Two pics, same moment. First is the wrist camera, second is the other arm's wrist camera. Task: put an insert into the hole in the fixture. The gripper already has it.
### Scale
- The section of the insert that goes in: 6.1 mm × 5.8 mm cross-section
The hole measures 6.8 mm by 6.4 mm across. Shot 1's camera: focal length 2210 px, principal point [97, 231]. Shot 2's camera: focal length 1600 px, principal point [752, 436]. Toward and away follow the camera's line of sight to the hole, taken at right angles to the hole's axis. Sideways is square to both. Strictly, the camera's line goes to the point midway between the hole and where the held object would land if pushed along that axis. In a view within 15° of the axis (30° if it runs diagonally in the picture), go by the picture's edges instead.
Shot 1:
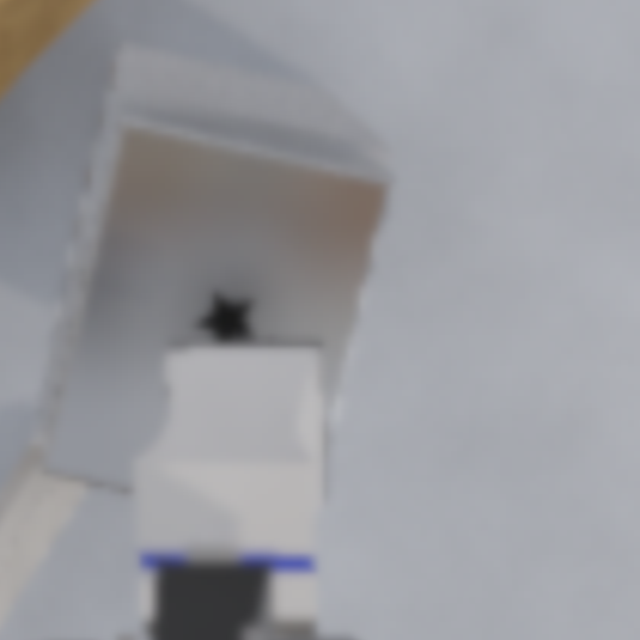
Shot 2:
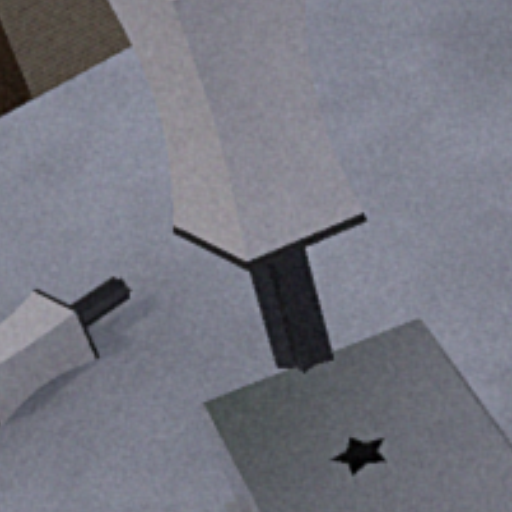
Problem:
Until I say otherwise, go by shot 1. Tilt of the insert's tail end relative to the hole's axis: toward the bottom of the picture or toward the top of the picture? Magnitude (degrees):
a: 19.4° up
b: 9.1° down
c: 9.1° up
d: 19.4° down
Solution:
b
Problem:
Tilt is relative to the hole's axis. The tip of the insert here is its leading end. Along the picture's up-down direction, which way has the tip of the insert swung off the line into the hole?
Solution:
Upward
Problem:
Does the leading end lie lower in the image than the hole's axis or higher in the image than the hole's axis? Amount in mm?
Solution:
1.1 mm lower
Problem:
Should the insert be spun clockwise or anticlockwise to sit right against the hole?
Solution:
clockwise
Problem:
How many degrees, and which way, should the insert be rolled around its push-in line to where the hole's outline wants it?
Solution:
15.2° clockwise.
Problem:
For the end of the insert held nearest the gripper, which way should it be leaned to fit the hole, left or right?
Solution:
right
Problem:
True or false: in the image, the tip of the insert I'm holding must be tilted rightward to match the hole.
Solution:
False
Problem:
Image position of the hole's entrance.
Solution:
[227, 321]
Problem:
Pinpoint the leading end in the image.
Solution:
[256, 361]
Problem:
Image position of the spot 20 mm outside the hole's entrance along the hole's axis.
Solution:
[236, 361]
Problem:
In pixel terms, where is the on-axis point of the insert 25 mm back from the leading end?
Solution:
[240, 465]
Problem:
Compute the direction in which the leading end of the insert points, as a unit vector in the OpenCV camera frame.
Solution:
[0.13, -0.30, 0.95]
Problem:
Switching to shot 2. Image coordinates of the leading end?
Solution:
[306, 360]
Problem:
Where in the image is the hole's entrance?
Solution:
[360, 454]
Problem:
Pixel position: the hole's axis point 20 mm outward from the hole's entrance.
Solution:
[317, 315]
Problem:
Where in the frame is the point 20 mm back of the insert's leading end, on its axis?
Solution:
[259, 186]
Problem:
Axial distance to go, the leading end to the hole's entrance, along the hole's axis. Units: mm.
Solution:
14.7 mm
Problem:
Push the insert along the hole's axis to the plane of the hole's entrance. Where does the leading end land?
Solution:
[339, 459]
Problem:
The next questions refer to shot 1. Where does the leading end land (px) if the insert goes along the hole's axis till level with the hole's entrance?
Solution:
[249, 332]
